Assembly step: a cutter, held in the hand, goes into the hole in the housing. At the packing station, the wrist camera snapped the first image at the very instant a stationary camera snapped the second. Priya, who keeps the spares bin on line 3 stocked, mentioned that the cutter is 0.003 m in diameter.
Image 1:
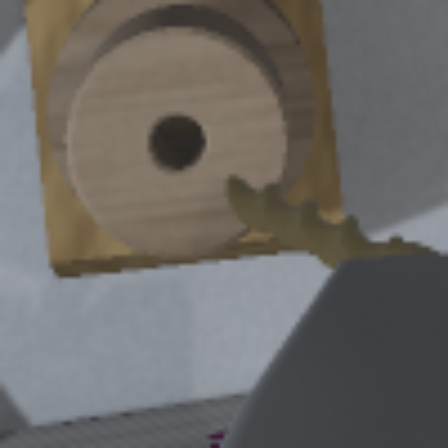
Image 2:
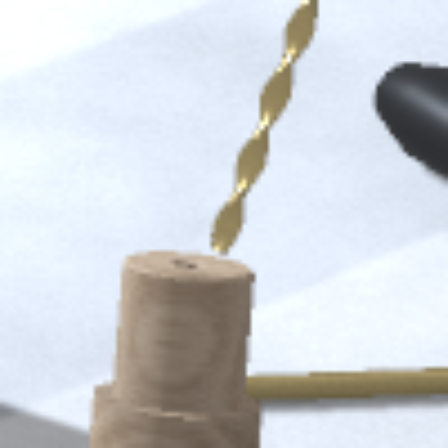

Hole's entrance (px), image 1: (179, 143)
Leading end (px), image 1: (242, 196)
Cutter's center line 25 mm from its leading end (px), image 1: (371, 255)
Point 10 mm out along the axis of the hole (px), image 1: (177, 168)
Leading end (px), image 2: (218, 250)
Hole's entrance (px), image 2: (189, 264)
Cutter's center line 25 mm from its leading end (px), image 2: (298, 34)
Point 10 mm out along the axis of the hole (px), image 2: (196, 173)
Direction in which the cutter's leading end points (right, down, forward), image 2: [-0.30, 0.93, 0.20]
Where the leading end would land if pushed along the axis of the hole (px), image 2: (216, 273)
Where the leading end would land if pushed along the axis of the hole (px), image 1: (242, 189)
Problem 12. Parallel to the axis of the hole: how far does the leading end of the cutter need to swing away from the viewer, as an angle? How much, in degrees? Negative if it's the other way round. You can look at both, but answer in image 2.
-2.4
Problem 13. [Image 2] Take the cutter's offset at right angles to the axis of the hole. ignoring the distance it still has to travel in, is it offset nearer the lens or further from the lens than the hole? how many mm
nearer the lens, 3.8 mm
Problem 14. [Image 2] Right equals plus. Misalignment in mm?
3.0 mm
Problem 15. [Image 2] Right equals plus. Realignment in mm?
-3.0 mm
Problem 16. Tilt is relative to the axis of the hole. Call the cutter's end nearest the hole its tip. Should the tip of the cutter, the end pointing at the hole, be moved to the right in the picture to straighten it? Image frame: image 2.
Yes
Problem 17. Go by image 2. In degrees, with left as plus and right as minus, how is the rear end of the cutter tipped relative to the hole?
-14.9°
